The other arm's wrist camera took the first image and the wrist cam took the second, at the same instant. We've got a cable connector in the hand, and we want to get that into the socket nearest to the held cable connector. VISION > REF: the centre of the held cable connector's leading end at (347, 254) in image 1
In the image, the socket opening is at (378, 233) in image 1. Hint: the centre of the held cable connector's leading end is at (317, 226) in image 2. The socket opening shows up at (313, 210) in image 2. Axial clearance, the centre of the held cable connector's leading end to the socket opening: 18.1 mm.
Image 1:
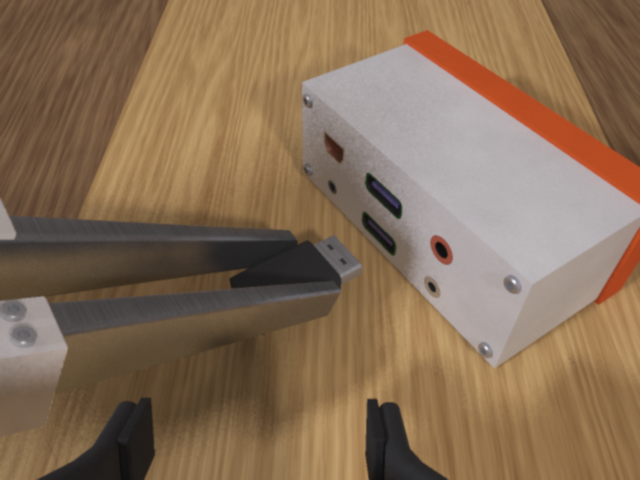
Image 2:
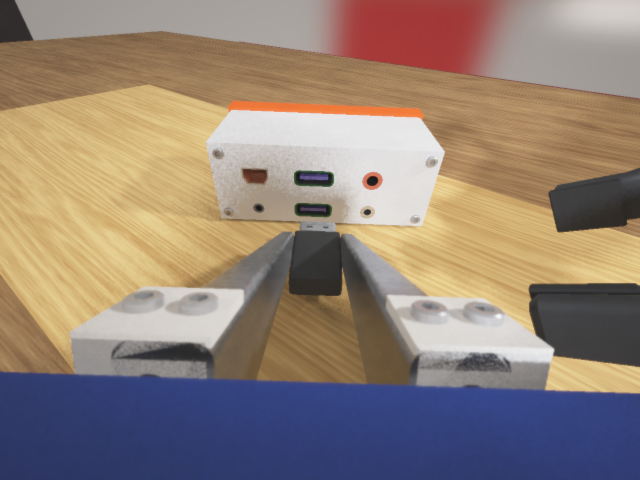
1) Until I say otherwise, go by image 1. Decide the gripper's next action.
Move the cable connector 1.8 mm up in the image and 3.0 mm away from the camera. Then push it straight in.
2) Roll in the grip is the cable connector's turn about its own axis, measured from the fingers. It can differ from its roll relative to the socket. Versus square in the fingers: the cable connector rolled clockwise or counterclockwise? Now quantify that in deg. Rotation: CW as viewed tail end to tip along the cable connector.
0°
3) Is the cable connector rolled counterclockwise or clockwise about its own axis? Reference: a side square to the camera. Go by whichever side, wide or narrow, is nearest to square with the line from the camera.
counterclockwise
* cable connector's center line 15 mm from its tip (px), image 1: (315, 270)
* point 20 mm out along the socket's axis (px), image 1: (338, 253)
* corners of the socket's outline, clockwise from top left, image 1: (364, 212), (395, 242), (393, 255), (362, 224)
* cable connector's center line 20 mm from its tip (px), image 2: (316, 249)
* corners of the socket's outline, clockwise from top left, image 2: (296, 204), (330, 205), (329, 215), (296, 214)
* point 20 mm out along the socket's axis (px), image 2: (311, 230)
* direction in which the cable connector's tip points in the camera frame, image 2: [0.02, -0.63, 0.77]
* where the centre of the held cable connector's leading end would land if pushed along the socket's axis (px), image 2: (318, 208)
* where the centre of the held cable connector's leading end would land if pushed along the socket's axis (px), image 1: (383, 235)
